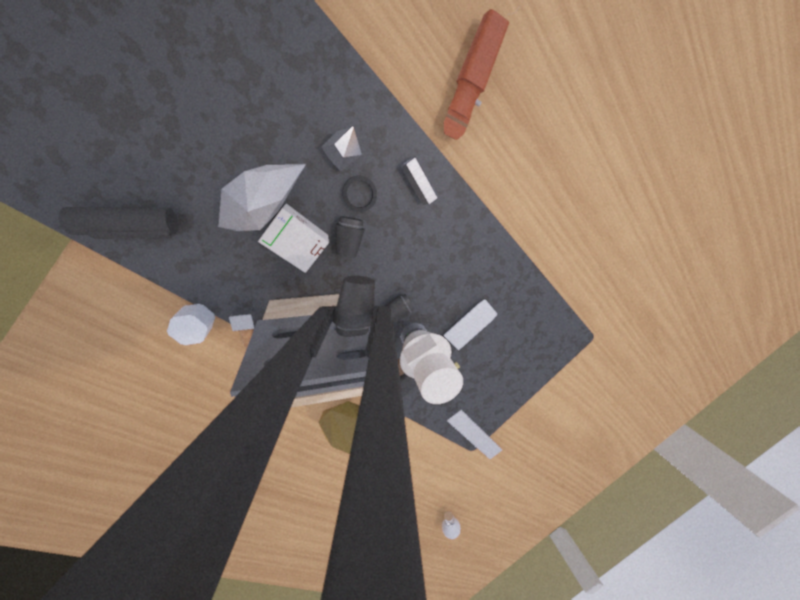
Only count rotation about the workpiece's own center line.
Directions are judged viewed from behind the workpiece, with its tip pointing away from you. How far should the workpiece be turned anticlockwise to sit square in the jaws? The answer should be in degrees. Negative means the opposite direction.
-30
